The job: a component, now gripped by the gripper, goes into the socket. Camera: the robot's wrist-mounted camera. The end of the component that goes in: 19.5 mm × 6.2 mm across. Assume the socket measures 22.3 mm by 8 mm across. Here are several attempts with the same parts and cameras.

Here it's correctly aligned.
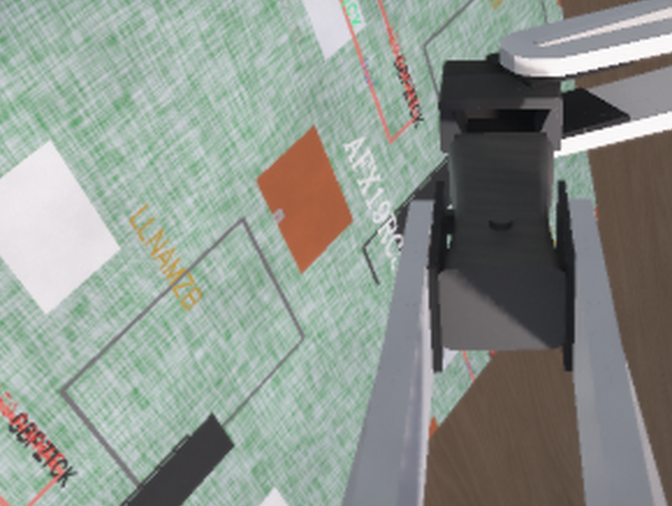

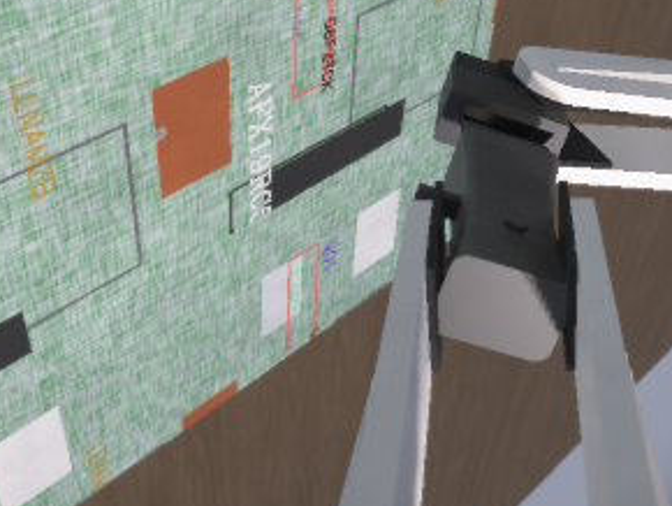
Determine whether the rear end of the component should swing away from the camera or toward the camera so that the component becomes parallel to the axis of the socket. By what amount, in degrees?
Toward, 1°

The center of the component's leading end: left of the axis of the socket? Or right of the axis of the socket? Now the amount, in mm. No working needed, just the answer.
Left, 0.1 mm

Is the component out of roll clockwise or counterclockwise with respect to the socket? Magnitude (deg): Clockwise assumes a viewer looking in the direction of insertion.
0°

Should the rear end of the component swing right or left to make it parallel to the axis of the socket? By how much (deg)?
0°

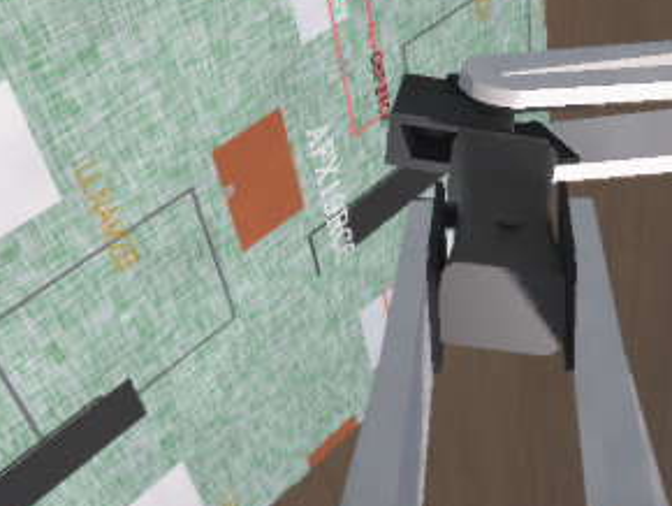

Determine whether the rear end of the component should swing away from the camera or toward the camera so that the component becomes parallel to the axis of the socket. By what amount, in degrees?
0°

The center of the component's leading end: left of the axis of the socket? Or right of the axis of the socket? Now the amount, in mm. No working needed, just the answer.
Right, 11.2 mm

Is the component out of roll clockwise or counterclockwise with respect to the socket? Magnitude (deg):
Clockwise, 1°

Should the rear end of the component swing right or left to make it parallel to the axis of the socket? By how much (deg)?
Left, 3°
